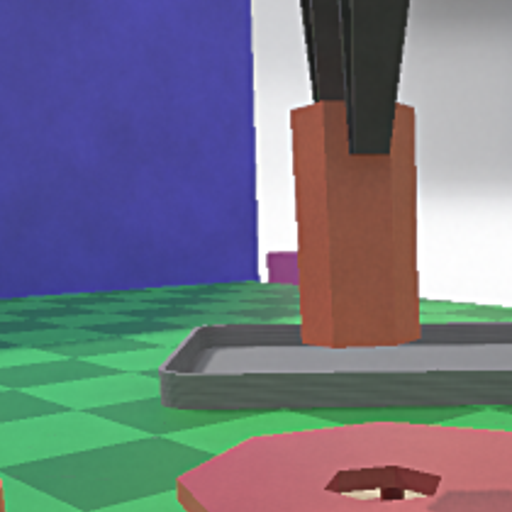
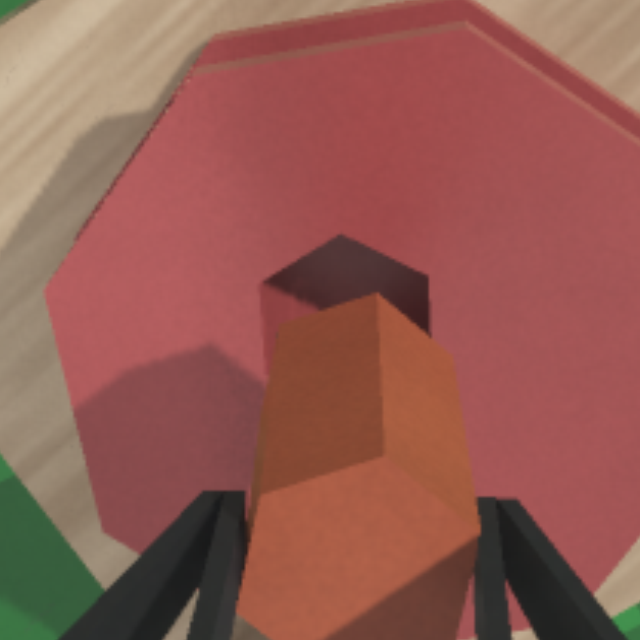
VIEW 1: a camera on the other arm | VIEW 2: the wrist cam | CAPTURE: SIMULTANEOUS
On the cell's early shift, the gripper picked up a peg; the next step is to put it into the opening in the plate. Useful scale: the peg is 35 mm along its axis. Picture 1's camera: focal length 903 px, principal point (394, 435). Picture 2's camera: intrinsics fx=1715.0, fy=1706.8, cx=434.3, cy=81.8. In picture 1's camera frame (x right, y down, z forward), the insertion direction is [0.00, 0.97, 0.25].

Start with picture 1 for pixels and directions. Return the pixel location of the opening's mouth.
(384, 482)

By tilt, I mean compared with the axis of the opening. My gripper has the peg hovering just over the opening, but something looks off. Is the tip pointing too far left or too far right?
Too far right.

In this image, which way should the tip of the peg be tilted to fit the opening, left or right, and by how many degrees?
Left, 2 degrees

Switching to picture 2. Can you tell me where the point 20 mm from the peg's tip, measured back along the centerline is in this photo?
(357, 482)

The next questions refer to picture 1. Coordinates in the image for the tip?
(361, 340)

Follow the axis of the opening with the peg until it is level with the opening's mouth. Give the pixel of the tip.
(362, 481)

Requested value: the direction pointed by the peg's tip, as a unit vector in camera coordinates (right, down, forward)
[0.03, 0.97, 0.22]

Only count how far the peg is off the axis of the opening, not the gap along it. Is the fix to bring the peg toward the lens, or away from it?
Toward the lens, 1 mm.

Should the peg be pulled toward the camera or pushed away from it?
pulled

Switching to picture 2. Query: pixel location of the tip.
(356, 386)

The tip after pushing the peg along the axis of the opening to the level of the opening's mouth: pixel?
(363, 296)

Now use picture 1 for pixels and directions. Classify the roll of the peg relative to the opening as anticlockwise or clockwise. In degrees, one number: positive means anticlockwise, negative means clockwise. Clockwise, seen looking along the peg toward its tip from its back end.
-15

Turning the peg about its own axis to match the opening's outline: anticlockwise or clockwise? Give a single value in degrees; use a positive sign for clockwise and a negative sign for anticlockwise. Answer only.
-15

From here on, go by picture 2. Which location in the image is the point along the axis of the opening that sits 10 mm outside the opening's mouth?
(342, 362)

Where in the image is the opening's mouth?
(346, 325)

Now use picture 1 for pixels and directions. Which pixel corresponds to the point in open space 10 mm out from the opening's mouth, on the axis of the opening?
(384, 423)

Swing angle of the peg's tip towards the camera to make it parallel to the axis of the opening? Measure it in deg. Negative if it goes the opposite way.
-2

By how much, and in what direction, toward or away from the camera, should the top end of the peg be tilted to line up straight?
2° toward the camera

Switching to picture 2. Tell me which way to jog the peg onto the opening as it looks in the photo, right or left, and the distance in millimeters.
Left, 2 millimeters

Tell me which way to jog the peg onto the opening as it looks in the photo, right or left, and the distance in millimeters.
Left, 2 millimeters

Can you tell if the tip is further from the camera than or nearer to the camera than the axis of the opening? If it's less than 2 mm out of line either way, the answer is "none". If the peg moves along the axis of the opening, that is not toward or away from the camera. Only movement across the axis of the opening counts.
Nearer

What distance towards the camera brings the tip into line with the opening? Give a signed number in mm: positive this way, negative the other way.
-3
